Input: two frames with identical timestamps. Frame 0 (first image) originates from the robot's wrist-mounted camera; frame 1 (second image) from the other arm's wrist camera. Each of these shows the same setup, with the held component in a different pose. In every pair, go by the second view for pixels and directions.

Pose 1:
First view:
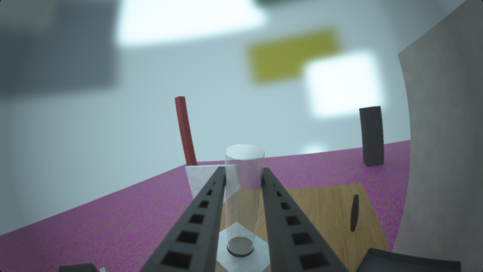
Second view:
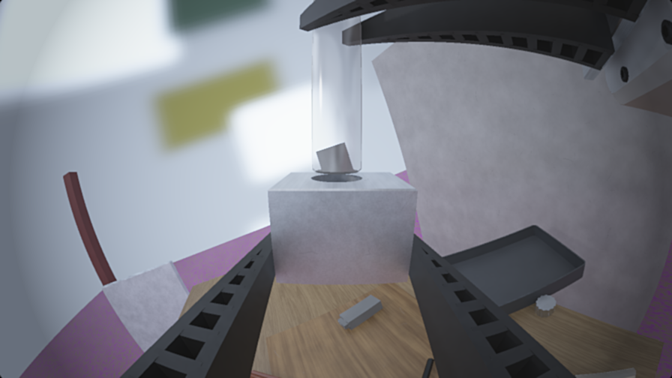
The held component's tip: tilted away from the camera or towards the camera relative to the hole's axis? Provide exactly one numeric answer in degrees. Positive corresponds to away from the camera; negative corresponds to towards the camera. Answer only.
0.0

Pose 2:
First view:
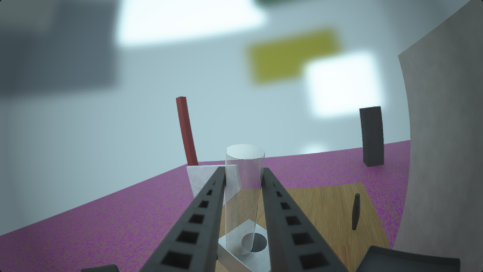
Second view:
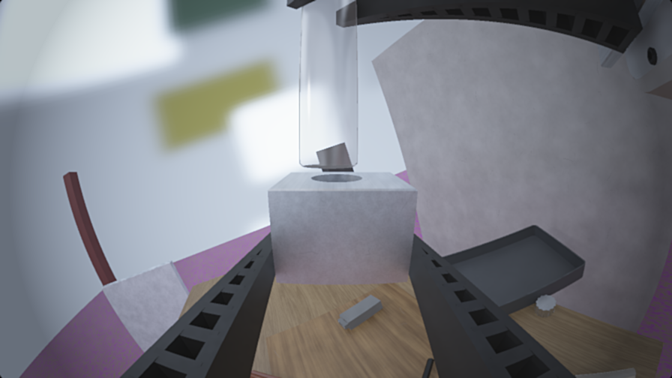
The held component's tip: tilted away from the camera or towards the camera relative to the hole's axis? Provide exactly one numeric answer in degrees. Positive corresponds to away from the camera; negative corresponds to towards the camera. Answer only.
-1.3

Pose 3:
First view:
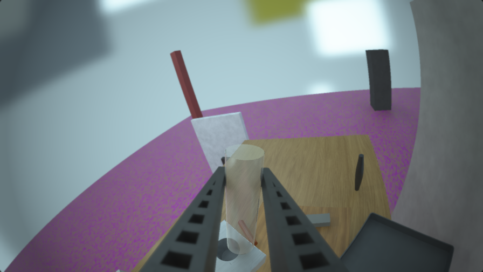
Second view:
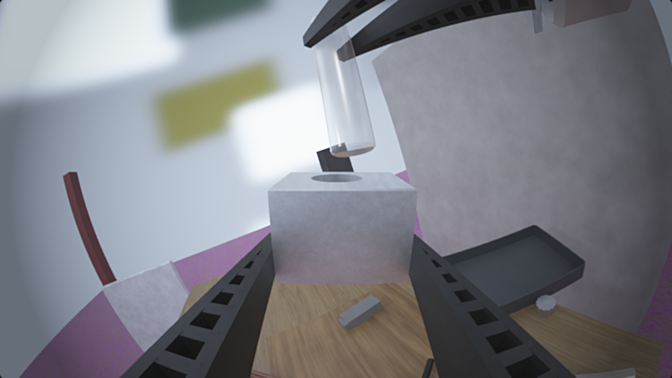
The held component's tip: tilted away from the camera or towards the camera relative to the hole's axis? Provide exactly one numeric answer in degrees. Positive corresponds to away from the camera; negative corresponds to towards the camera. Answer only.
-17.6

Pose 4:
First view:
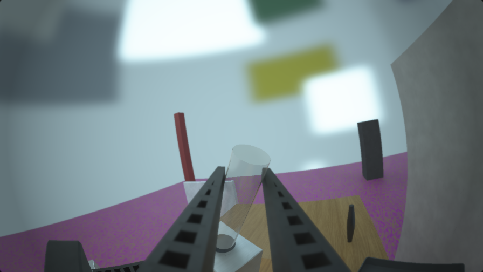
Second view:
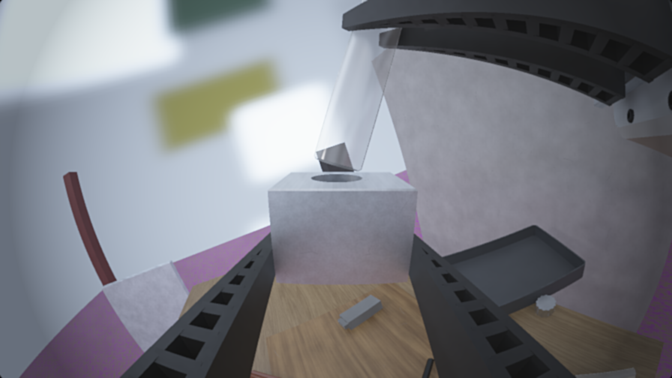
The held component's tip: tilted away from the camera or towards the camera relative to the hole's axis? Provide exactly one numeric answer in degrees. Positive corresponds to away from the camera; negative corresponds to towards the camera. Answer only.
-2.8

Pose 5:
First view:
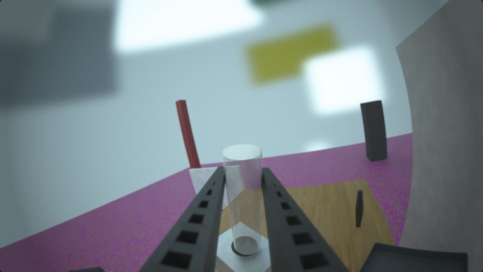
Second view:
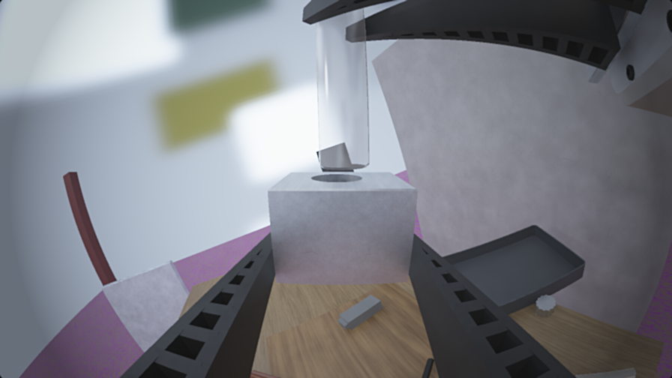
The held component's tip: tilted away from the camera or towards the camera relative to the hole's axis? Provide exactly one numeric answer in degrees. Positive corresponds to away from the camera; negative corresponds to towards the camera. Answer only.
1.5
